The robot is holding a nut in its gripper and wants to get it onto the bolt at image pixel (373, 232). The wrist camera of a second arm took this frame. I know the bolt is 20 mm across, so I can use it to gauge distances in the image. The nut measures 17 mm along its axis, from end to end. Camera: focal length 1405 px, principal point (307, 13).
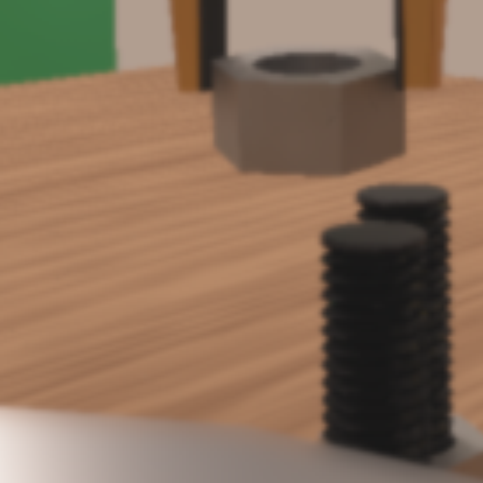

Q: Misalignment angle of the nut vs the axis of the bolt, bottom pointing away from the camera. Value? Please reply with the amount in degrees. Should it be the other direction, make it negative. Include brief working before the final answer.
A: If it were straight, the nut would be seen about 80° from end-on
It's seen about 74° from end-on
Its top leans 80 - 74 = 6° towards the camera, so its bottom points away from the camera
So: 6
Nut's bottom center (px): (308, 151)
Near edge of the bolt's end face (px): (375, 244)
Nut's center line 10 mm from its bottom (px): (307, 99)
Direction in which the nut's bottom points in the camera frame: [0.02, 0.98, 0.17]
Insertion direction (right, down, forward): [0.02, 1.00, 0.07]
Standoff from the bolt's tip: 12.1 mm
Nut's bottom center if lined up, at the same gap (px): (372, 164)
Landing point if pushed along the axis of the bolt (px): (309, 215)
